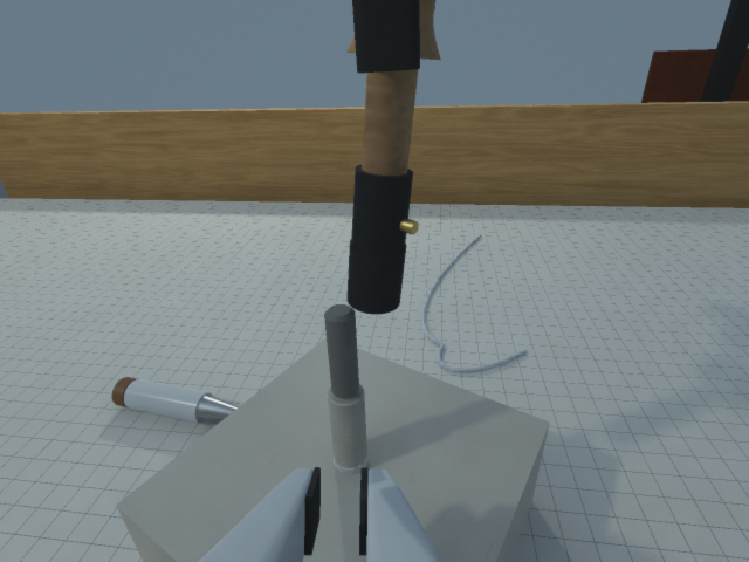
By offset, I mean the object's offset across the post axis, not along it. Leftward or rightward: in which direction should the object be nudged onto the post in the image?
Leftward
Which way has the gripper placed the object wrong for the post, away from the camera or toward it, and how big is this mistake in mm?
Toward the camera, 1.9 mm.
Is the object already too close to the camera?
Yes
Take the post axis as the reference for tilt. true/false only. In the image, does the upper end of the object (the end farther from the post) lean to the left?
false
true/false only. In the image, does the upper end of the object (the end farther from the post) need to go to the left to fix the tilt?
true
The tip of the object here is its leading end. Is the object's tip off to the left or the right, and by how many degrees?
The left, 6°
